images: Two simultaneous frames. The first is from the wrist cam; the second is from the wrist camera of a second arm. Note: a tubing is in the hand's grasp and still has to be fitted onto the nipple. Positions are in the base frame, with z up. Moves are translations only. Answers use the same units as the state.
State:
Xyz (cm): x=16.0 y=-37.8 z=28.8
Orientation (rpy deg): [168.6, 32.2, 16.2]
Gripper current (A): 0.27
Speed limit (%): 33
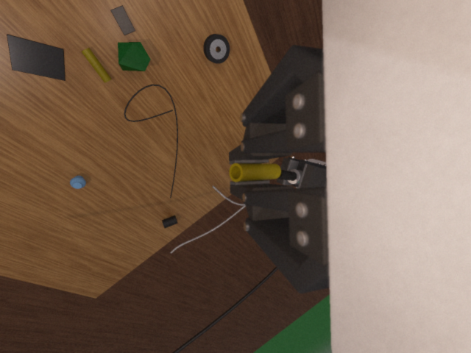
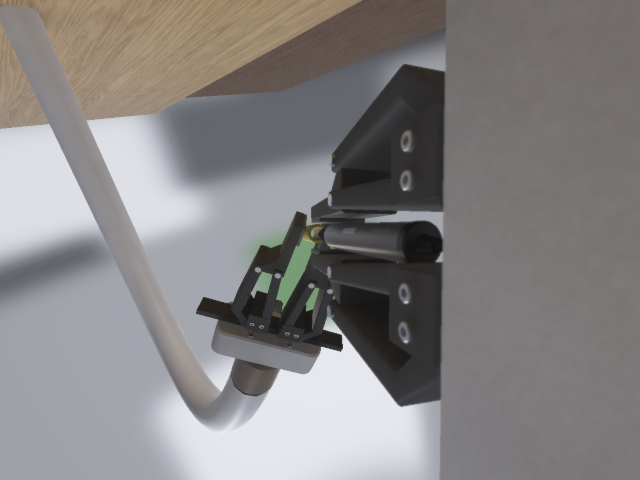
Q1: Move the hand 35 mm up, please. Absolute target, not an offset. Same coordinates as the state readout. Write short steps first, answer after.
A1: Now at x=16.0 y=-37.8 z=28.8
Move by x=0.0 y=0.0 z=3.5
x: 16.0 + 0.0 = 16.0
y: -37.8 + 0.0 = -37.8
z: 28.8 + 3.5 = 32.3
So: x=16.0 y=-37.8 z=32.3
